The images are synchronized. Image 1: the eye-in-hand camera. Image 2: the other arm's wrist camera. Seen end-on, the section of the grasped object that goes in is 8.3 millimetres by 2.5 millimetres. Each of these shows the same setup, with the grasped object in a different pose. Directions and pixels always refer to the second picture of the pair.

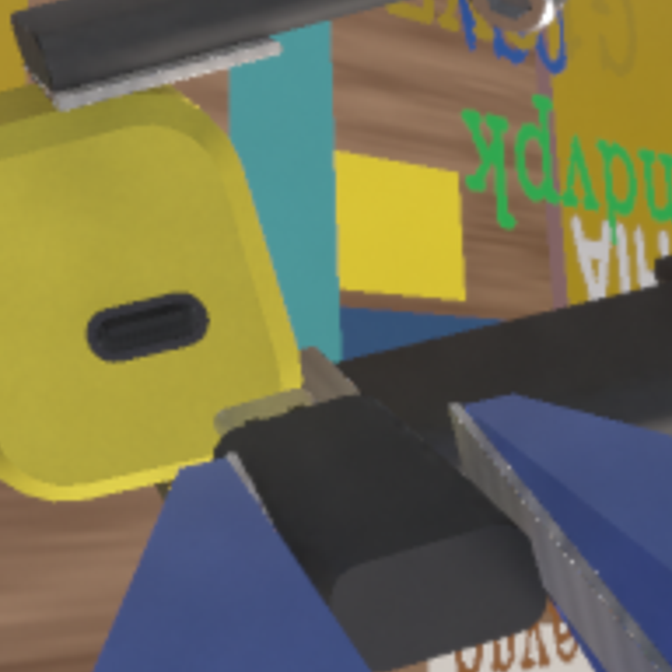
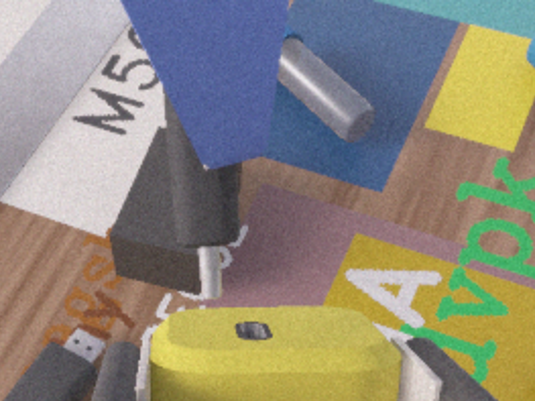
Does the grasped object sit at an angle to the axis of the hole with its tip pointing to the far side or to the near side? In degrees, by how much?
Far side, 7.5 deg
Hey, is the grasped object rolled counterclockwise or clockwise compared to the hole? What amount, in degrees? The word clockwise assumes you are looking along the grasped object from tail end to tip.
Clockwise, 0.3 deg
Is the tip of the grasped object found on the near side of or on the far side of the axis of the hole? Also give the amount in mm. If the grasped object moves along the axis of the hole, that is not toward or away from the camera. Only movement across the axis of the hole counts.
Near side, 6.5 mm
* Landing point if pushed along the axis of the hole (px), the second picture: (211, 342)

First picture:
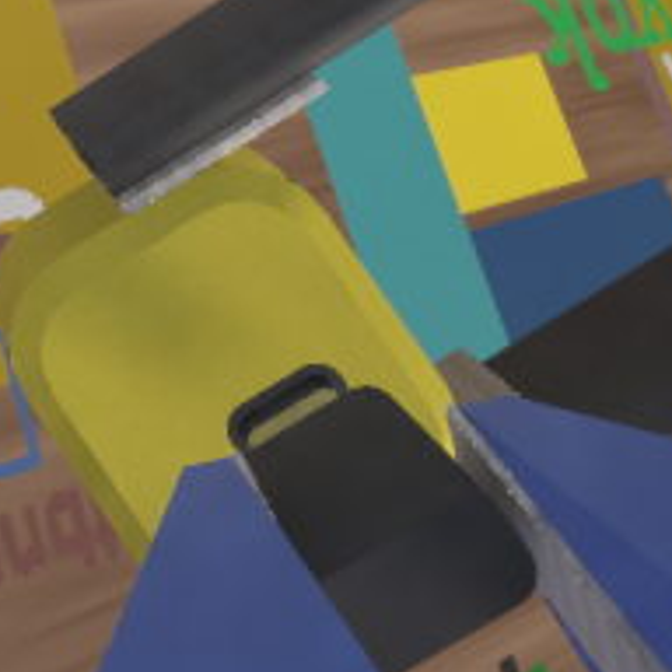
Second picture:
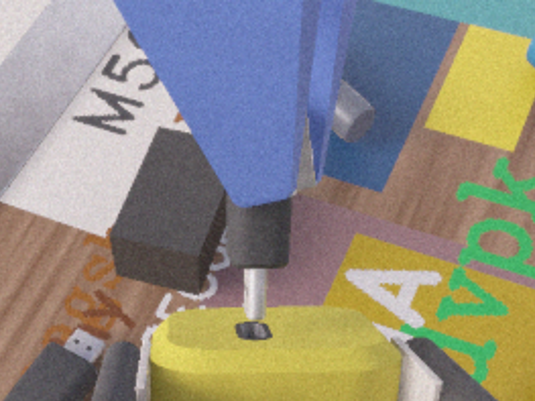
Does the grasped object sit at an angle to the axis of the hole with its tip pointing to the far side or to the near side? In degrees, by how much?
Far side, 0.4 deg
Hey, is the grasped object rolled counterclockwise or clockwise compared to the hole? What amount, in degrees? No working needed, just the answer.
0.0 deg
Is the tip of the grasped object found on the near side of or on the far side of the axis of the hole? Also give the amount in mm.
Far side, 0.1 mm
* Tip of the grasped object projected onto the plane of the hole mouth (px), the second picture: (253, 330)

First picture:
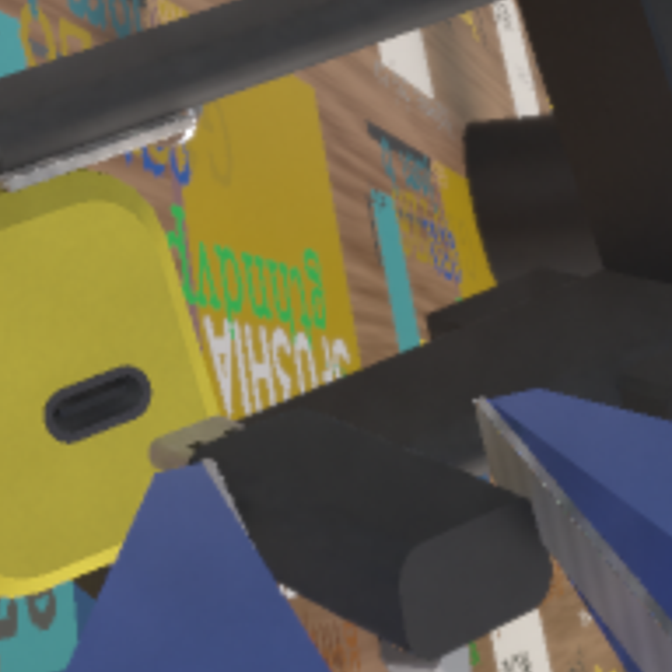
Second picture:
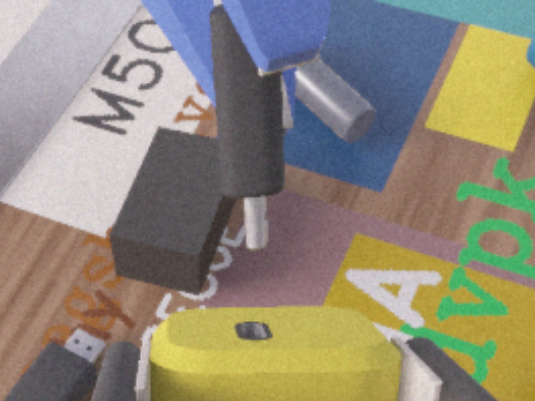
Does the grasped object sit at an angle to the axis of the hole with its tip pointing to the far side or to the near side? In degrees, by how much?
Far side, 11.3 deg
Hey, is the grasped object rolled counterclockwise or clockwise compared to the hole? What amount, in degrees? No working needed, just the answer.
Clockwise, 6.6 deg
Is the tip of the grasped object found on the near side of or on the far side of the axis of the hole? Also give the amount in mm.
Near side, 1.4 mm
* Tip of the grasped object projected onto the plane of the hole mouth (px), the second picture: (254, 333)
